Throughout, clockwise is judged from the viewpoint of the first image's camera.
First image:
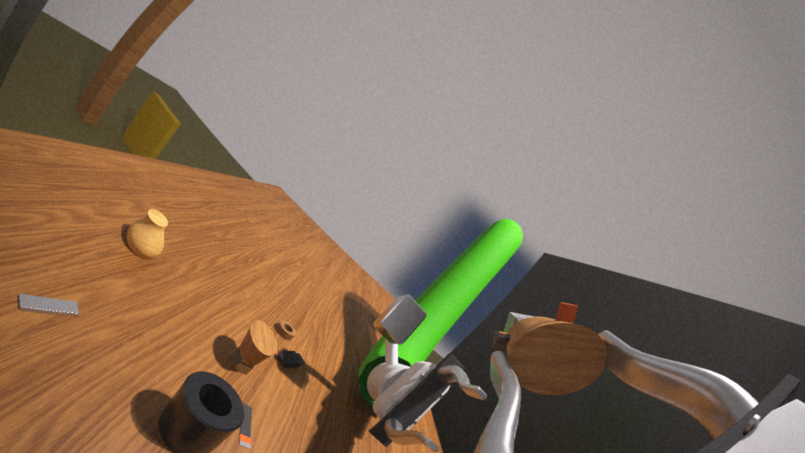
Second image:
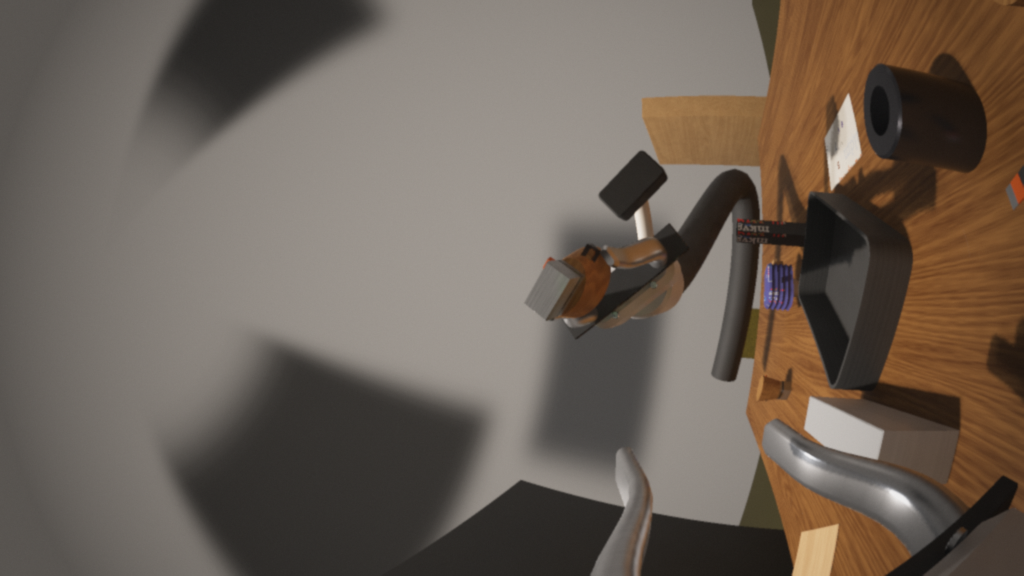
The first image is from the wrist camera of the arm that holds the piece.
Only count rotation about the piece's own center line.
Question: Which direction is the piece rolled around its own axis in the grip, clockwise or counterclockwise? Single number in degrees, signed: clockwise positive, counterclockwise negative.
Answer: 18
